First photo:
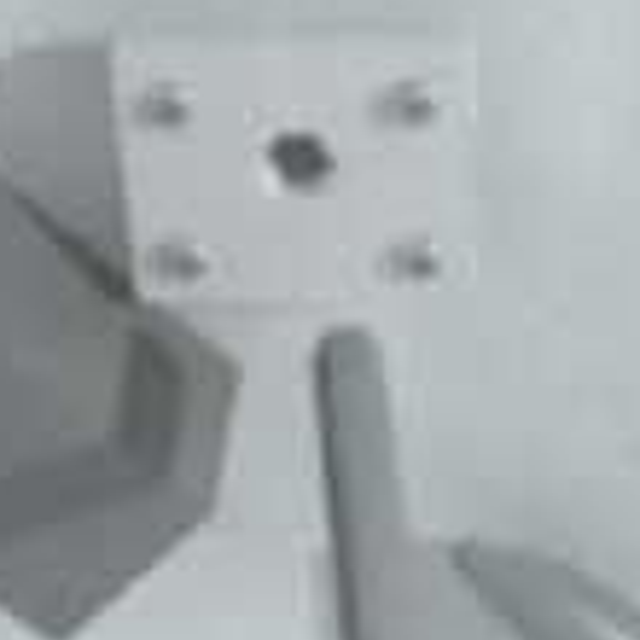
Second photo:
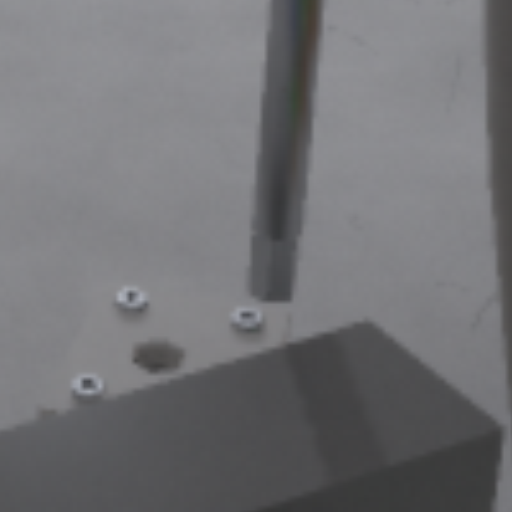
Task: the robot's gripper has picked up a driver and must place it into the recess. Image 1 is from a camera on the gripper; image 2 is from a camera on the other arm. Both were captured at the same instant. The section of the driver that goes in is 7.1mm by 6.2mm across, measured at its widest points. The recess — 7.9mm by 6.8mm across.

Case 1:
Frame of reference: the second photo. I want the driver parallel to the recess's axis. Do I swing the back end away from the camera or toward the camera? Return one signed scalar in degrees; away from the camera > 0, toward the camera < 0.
-8

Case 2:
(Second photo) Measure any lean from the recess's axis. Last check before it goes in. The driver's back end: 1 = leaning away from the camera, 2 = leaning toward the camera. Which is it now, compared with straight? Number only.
1

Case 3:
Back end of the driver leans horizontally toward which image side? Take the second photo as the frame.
Right

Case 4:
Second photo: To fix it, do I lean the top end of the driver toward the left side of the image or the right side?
Left side

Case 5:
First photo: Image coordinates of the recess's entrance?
(296, 167)

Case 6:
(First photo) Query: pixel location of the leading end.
(346, 349)

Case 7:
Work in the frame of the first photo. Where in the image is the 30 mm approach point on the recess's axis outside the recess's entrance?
(262, 332)

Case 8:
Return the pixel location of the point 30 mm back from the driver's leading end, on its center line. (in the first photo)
(369, 539)

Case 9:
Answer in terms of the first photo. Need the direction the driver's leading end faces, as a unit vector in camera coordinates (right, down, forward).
[-0.14, -0.52, 0.84]

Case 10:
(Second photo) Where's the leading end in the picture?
(271, 294)

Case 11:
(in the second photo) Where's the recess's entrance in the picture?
(158, 356)

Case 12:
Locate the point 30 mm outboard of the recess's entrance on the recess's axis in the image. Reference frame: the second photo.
(164, 176)

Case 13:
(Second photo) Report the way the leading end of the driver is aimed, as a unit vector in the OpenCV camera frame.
[0.00, 0.94, 0.35]

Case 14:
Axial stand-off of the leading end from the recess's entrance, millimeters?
10.4 mm

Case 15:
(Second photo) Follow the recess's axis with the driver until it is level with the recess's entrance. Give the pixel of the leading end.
(267, 355)

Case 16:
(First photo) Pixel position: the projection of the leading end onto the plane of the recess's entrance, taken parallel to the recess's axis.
(354, 293)

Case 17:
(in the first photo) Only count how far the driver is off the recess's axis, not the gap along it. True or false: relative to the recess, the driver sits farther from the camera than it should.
True

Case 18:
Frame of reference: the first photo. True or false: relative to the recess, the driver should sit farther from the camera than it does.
False
